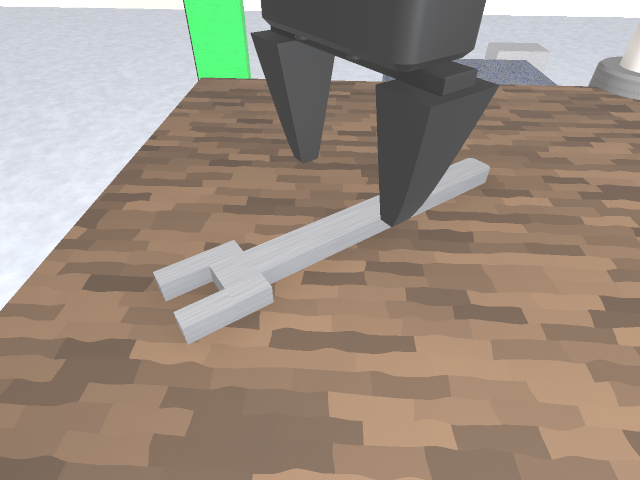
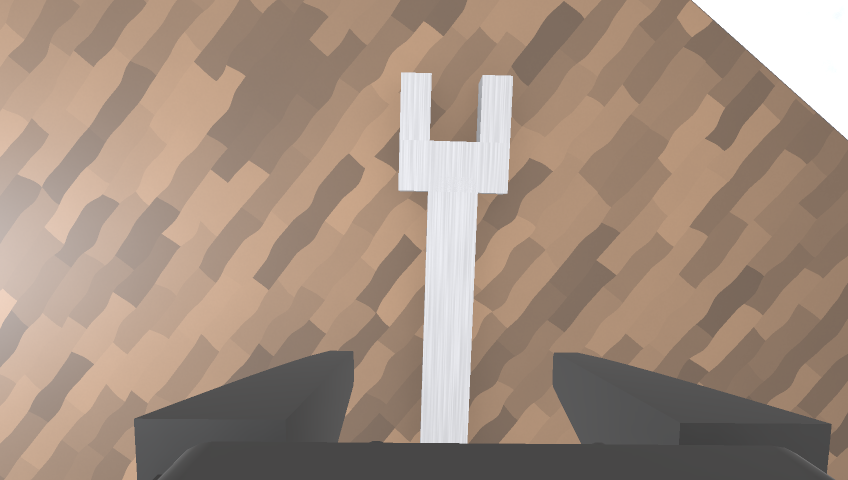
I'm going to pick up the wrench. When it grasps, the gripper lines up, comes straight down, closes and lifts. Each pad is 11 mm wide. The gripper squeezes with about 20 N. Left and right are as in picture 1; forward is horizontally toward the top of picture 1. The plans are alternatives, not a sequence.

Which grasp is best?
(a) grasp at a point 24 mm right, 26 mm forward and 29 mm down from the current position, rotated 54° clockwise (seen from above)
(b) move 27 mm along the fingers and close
(b)
